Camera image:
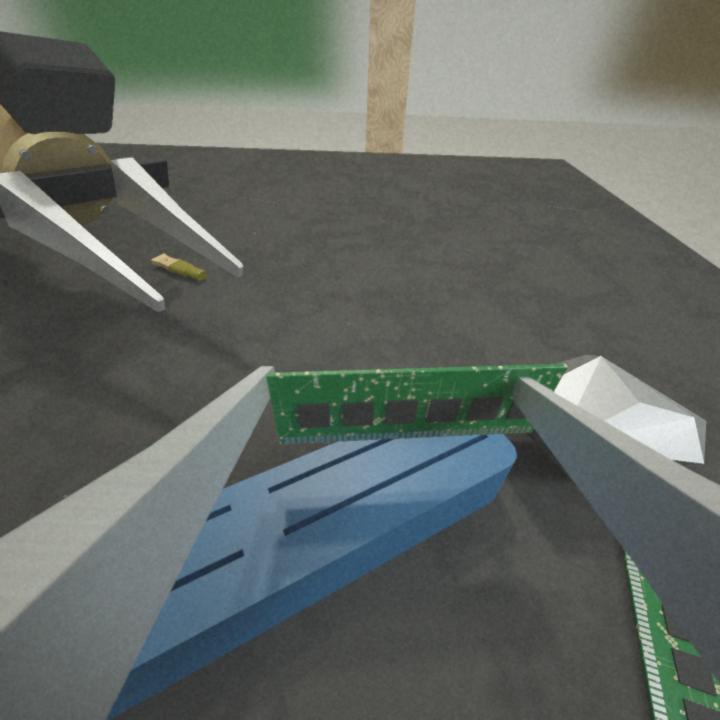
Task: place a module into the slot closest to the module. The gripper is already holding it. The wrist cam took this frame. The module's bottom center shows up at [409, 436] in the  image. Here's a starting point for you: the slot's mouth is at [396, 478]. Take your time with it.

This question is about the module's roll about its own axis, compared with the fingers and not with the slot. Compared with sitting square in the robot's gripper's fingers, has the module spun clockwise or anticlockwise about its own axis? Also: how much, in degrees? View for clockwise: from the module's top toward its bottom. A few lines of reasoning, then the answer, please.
Across its bottom, its midline runs from [286, 442] to [525, 431]
Square in the fingers, that would run from [288, 431] to [529, 441]
So it's rolled about 6° anticlockwise
So: Anticlockwise, 6°

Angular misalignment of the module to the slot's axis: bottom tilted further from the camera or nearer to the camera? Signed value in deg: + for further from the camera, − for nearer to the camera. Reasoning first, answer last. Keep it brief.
Bottom at [409, 436]
30 mm back along its center line: [420, 378]
If it were straight, that would be at [420, 377]
The difference has a component of 0.1 px nearer to the camera
At about 2.32 px/mm, that's 0.1 / 2.32 = 0.0 mm
Its top leans asin(0.0 / 30) = 0° that way
So: 0

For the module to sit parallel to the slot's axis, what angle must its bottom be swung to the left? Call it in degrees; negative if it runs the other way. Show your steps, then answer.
Bottom at [409, 436]
30 mm back along its center line: [420, 378]
If it were straight, that would be at [420, 377]
The difference has a component of 0.1 px to the left
At about 3.33 px/mm, that's 0.1 / 3.33 = 0.0 mm
Its top leans asin(0.0 / 30) = 0° that way
So: 0

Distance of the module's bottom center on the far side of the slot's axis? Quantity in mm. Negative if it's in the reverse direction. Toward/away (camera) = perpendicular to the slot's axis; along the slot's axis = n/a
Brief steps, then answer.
Bottom at [409, 436], slot at [396, 478]
Gap along the axis ≈ 22.3 mm
Pushed straight in, it lands at [402, 470]
Its miss has a component of 9.3 px further from the camera
Scale that way ≈ 2.27 px/mm
Offset = 9.3 / 2.27 = 4.1 mm
So: +4.1

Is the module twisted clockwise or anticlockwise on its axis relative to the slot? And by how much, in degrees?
Clockwise, 23°

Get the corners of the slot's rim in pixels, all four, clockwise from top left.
[286, 527], [482, 434], [486, 438], [288, 534]

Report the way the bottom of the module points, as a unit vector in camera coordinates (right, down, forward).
[-0.04, 0.73, 0.68]

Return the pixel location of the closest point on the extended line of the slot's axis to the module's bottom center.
[402, 445]
